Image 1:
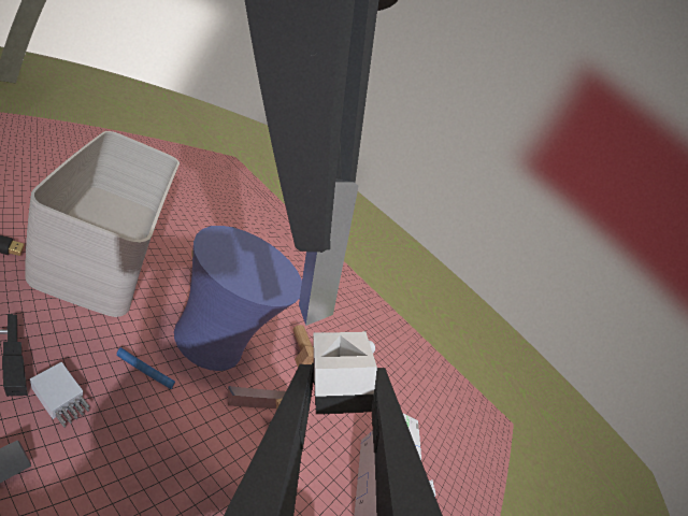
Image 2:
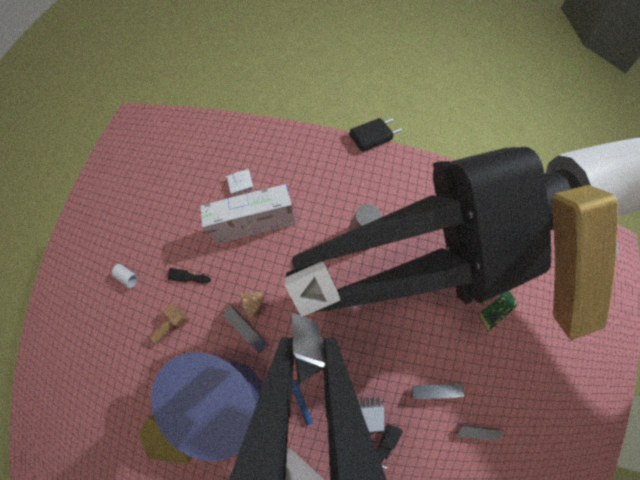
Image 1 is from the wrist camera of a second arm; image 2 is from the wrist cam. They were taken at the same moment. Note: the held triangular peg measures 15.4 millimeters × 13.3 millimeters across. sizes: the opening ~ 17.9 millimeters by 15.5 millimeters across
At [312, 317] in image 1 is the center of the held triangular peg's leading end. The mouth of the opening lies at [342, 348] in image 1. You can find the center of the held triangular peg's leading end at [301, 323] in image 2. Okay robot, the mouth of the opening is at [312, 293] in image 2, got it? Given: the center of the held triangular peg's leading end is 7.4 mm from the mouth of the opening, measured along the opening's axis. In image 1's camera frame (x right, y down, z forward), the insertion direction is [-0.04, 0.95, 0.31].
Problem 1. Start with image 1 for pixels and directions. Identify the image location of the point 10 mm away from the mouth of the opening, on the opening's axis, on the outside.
[343, 326]
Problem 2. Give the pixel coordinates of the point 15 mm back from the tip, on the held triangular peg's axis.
[317, 285]
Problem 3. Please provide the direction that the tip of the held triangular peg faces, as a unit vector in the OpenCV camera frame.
[-0.18, 0.91, 0.37]
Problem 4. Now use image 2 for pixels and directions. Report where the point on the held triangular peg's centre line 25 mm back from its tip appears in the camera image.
[303, 340]
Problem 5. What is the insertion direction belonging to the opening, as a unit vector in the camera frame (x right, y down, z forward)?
[-0.08, -0.22, 0.97]
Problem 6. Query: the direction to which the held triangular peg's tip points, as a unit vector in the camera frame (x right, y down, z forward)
[-0.10, -0.06, 0.99]
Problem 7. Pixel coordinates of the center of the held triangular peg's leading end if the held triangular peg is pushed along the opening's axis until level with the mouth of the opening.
[301, 317]
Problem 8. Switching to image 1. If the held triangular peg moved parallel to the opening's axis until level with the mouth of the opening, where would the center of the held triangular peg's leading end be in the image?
[312, 332]
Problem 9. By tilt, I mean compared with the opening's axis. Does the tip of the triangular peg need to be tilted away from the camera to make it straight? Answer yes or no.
no
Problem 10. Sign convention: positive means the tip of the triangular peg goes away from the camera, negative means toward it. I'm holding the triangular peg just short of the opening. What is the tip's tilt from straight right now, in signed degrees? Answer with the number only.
4.0
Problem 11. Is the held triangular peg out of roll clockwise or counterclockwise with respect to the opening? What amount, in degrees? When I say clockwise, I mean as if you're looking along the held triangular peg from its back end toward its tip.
41.6 deg counterclockwise
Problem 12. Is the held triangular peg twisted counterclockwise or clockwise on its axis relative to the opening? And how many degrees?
41.6 deg counterclockwise
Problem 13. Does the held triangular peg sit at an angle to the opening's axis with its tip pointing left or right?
left
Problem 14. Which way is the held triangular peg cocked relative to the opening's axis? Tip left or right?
left
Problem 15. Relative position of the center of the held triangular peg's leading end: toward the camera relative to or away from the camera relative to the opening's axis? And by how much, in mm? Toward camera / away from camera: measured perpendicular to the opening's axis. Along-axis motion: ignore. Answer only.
12.1 mm away
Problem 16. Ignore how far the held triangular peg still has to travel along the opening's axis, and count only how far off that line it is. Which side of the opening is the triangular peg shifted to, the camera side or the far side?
The far side, 12.1 mm.
